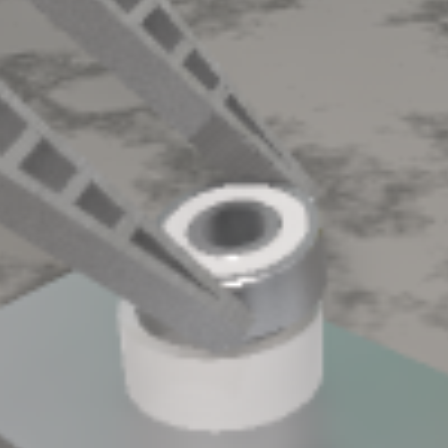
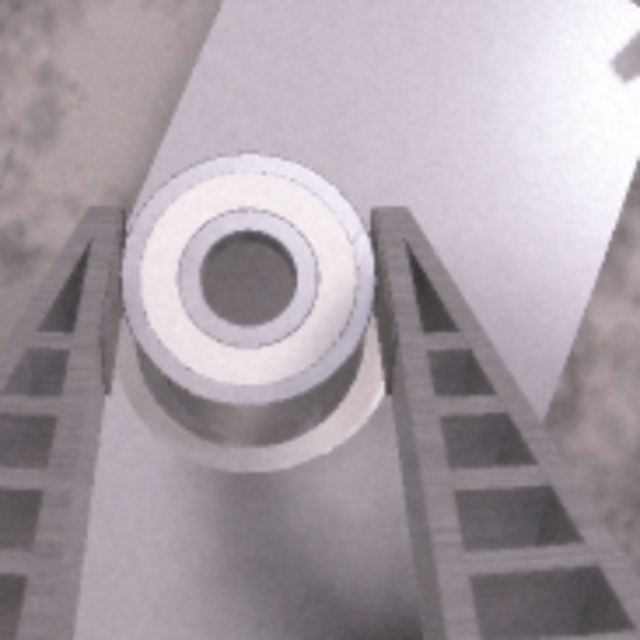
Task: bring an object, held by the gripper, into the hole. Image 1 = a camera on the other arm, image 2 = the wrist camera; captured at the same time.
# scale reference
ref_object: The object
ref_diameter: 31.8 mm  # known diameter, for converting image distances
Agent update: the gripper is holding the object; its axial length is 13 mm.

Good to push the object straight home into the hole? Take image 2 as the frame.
No. Tilt the object's rear end 10.4° left, pivoting on its leading end. Shift the object 1.2 mm left and 5.8 mm down in the image. Then guide it straight in.
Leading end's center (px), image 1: x=243, y=281
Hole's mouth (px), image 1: x=219, y=303
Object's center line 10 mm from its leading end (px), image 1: x=236, y=239
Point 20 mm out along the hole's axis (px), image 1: x=211, y=210
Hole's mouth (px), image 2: x=248, y=332
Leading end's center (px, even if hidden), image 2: x=248, y=286
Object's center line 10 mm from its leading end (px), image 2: x=248, y=280
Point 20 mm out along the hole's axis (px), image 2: x=218, y=325
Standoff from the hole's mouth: 6.4 mm
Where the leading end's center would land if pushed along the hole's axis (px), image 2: x=256, y=290
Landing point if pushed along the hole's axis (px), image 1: x=245, y=311
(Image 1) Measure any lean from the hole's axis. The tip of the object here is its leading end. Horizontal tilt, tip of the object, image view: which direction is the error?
Right
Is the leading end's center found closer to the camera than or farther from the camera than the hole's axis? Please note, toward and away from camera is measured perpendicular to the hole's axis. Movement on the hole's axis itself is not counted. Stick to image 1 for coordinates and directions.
Closer
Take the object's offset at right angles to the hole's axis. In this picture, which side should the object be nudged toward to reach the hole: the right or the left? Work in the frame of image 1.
It should be nudged toward the left.
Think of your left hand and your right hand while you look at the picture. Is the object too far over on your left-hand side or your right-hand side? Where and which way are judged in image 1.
It's too far over on the right-hand side.
